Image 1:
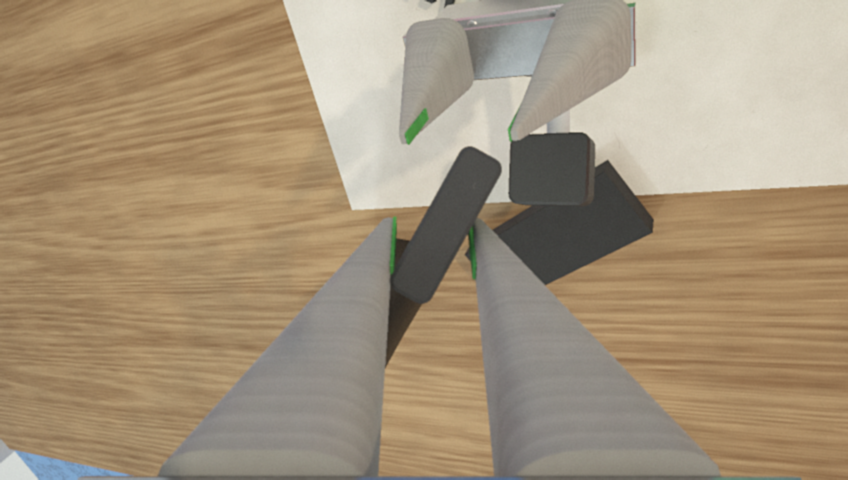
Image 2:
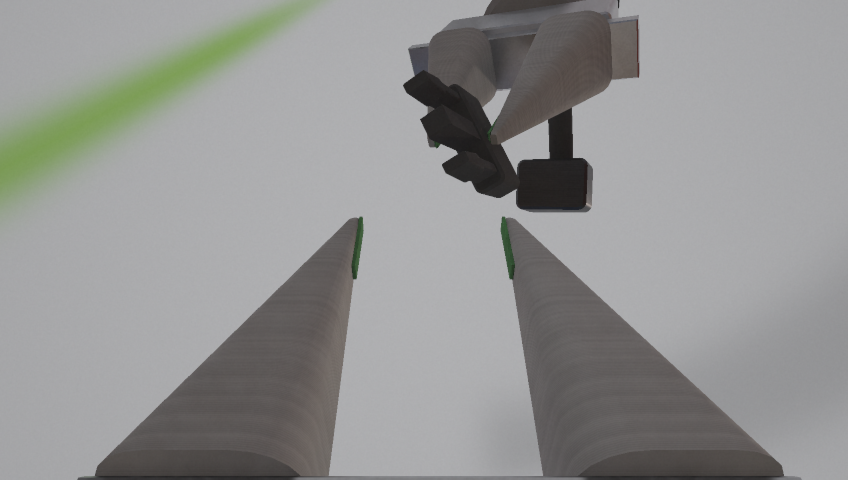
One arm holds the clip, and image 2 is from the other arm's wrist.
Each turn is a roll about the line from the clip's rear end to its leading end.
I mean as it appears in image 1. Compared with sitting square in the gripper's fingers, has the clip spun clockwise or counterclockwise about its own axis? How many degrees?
29° clockwise
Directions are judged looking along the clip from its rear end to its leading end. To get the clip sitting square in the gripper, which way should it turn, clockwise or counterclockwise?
Counterclockwise
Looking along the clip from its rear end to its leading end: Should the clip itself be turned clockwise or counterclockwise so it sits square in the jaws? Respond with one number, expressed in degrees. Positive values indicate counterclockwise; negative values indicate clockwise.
29
